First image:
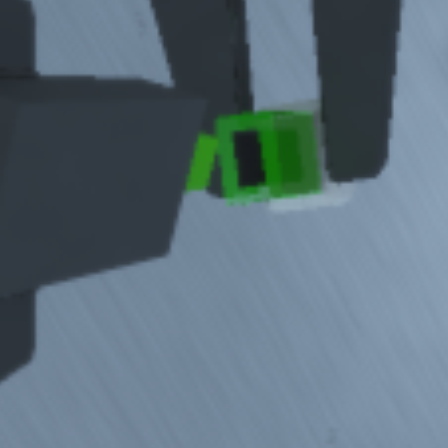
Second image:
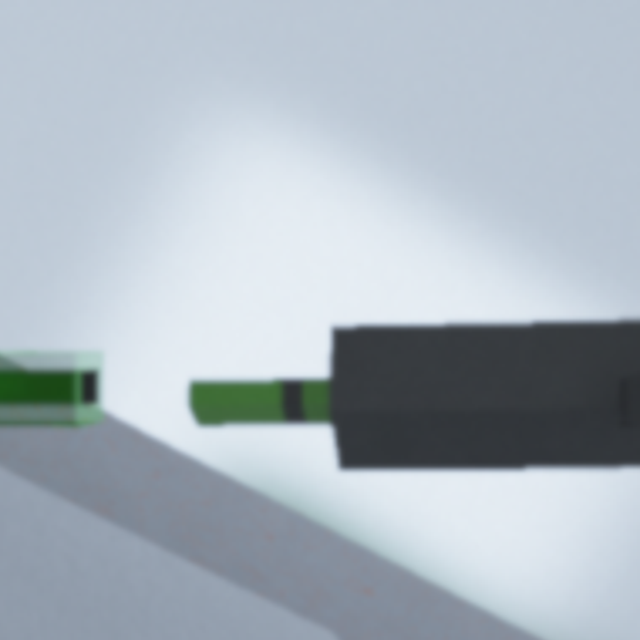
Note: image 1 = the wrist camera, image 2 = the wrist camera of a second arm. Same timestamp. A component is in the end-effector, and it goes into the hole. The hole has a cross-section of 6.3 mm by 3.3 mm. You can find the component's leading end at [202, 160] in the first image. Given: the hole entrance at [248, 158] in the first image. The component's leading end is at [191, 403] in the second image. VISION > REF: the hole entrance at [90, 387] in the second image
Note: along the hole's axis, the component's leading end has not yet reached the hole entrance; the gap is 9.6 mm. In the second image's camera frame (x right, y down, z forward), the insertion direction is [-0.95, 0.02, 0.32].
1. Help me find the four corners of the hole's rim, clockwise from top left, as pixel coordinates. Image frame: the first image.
[231, 132], [258, 127], [266, 184], [238, 187]

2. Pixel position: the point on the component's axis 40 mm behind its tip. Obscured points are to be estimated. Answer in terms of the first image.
[18, 181]

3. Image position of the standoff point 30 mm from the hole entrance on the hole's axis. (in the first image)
[134, 162]

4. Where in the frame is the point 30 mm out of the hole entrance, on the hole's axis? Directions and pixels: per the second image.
[415, 384]

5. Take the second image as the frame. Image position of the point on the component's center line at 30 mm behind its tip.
[522, 399]

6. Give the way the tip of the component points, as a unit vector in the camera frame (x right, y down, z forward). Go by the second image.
[-0.96, 0.02, 0.29]

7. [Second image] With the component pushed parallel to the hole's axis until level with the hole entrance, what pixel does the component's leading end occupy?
[90, 403]

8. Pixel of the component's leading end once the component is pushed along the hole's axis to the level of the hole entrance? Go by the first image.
[235, 158]

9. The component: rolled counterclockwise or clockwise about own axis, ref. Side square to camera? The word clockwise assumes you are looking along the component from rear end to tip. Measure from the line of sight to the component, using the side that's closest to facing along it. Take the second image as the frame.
clockwise

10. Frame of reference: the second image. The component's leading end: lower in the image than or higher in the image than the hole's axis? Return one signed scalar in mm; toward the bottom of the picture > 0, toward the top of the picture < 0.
1.6

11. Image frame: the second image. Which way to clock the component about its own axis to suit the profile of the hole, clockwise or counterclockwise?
counterclockwise

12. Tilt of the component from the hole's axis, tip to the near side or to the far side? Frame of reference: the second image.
near side
